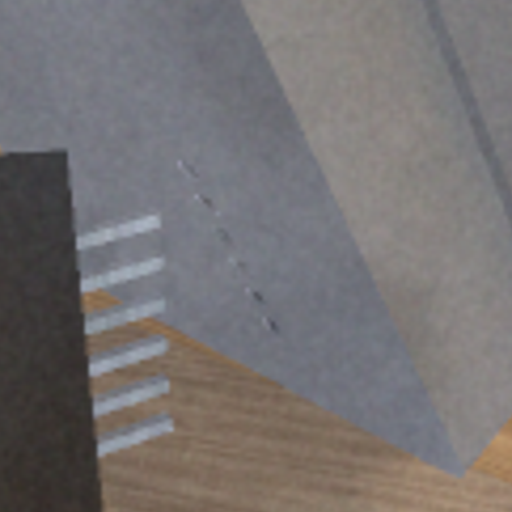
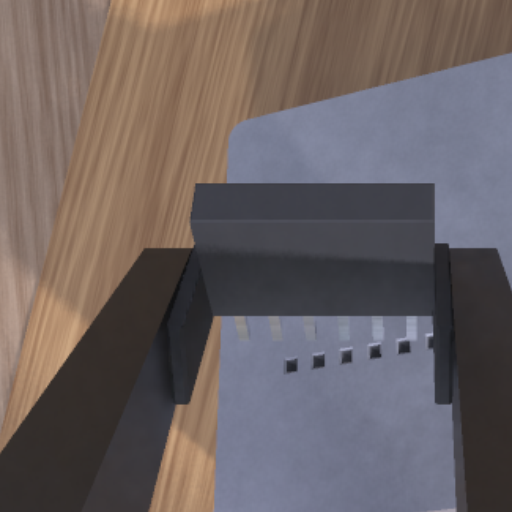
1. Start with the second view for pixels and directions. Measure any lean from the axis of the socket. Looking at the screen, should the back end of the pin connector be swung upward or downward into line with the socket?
downward

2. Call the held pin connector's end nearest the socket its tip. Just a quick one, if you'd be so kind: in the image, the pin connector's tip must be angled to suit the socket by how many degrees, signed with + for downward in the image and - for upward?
-23°

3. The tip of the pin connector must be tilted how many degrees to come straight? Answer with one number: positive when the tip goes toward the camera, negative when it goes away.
+15°
